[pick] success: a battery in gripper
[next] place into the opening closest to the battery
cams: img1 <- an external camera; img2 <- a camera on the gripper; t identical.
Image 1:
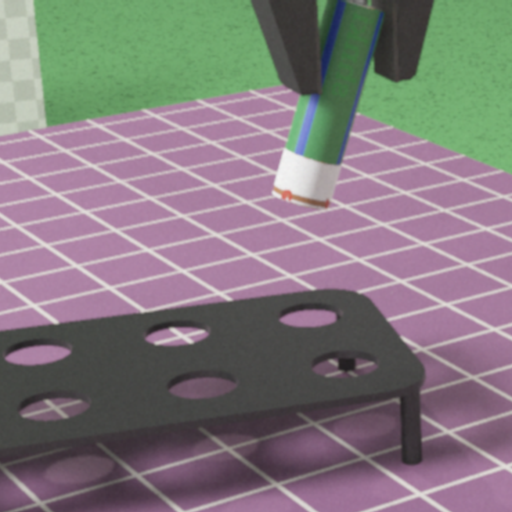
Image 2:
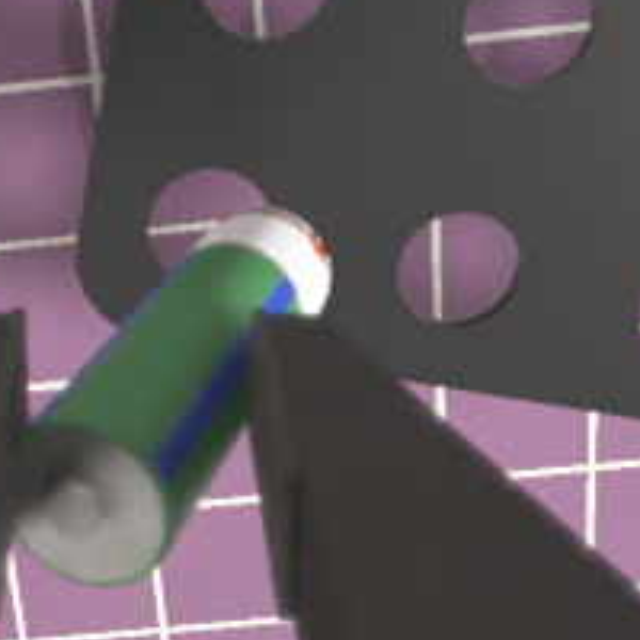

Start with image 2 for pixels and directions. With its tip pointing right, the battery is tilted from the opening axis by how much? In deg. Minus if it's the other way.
20.6

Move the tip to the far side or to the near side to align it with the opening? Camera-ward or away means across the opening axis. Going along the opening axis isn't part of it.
Far side

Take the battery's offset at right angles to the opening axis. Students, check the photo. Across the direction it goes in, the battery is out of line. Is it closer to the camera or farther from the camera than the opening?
Closer
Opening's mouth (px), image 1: (310, 314)
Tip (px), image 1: (300, 201)
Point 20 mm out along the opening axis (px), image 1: (306, 240)
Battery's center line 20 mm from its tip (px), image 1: (322, 123)
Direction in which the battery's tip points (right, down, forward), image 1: [-0.29, 0.94, 0.18]
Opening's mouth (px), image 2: (210, 229)
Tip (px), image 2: (265, 268)
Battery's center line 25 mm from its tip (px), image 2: (190, 366)
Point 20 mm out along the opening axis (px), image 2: (219, 285)
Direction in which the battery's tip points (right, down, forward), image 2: [0.36, -0.35, 0.87]
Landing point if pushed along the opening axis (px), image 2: (242, 178)
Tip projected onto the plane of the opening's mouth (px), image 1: (307, 326)

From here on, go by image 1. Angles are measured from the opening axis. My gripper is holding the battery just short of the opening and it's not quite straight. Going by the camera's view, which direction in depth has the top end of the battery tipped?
Away from the camera

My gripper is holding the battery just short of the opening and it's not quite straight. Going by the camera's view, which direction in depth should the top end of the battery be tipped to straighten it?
Toward the camera
